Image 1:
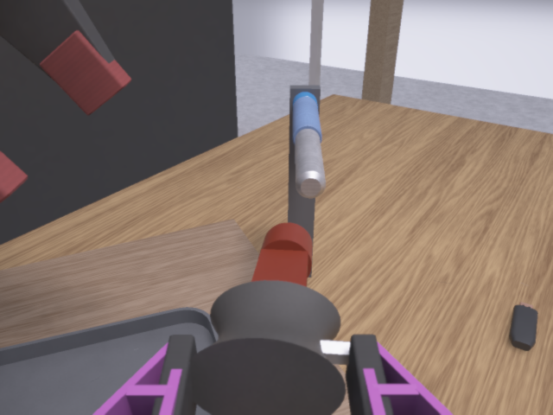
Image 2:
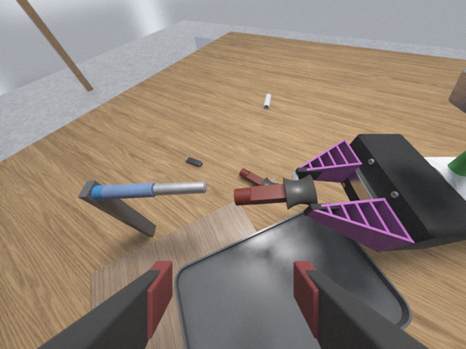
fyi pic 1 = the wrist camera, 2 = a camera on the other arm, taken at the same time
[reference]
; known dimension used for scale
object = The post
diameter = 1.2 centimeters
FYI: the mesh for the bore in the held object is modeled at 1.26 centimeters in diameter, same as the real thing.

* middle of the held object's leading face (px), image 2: (235, 197)
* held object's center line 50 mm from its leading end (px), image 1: (273, 325)
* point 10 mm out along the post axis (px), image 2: (216, 186)
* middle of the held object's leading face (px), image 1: (287, 245)

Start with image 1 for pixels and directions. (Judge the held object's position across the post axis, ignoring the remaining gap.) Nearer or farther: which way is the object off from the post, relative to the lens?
Farther

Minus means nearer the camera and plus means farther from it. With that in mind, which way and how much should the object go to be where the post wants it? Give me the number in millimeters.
-7.8 mm
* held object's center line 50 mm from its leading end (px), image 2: (288, 192)
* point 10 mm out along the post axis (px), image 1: (311, 199)

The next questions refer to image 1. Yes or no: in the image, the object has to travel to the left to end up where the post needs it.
No
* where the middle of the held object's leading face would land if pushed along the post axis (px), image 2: (207, 198)
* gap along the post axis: 2.84 cm
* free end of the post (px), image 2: (206, 187)

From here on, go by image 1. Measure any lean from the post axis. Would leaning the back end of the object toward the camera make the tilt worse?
Yes

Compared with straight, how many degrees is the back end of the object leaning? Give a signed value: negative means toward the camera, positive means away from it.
-11°
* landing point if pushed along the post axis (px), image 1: (288, 205)

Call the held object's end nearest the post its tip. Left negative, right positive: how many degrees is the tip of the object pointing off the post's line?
3°

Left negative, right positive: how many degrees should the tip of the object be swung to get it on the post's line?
-3°
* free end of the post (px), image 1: (310, 187)
